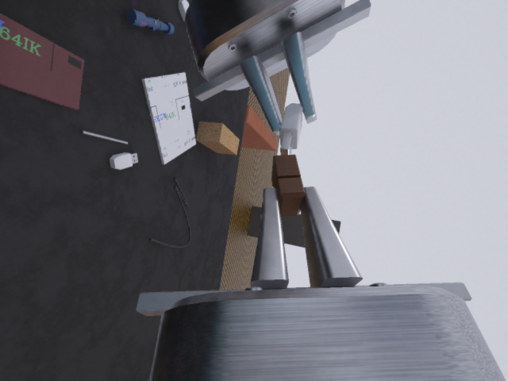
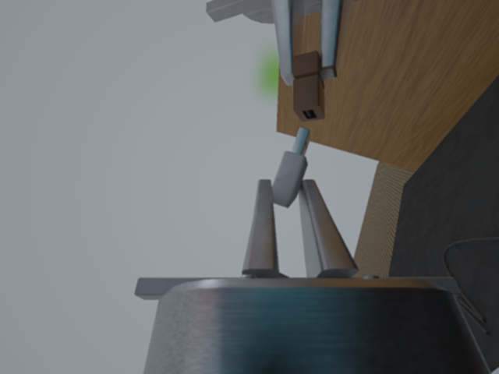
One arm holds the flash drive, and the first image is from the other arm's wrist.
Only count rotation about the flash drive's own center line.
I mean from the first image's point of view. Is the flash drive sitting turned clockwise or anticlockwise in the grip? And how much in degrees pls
clockwise, 18.5°
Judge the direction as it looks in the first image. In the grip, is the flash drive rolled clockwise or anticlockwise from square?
clockwise
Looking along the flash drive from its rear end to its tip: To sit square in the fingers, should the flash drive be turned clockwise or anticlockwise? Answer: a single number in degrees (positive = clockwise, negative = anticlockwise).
+18.5
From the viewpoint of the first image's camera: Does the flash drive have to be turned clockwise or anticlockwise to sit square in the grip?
anticlockwise
